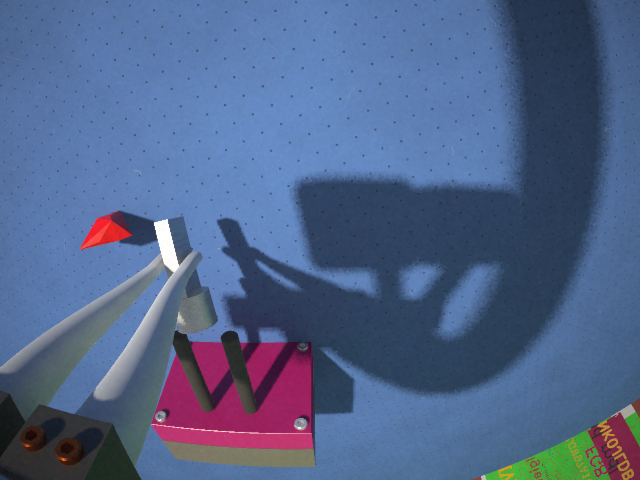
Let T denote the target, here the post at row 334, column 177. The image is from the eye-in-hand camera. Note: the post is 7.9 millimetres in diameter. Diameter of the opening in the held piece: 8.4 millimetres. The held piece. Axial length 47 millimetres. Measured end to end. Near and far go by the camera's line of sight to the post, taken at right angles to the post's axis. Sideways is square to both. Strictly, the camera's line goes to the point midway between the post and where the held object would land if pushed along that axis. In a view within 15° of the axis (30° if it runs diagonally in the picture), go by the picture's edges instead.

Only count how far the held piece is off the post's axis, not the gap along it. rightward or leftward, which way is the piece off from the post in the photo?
rightward
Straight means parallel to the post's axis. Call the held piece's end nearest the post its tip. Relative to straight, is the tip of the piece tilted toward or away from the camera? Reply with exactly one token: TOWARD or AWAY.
TOWARD
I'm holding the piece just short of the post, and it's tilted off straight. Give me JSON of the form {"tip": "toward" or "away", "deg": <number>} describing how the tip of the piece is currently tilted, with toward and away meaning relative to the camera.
{"tip": "toward", "deg": 23}
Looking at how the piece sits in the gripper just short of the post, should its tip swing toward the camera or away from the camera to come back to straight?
Its tip should swing 23° away from the camera.
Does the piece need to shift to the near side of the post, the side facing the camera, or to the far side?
far
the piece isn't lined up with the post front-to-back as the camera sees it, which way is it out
forward, toward the camera
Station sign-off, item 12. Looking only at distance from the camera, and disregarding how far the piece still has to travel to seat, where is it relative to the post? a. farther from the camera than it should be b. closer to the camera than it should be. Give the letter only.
b
